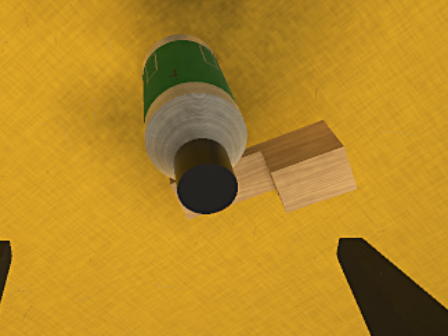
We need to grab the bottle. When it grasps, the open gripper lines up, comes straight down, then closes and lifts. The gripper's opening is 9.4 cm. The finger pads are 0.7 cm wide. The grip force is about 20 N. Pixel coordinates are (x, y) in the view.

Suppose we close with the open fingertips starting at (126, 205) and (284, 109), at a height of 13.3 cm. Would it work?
Yes
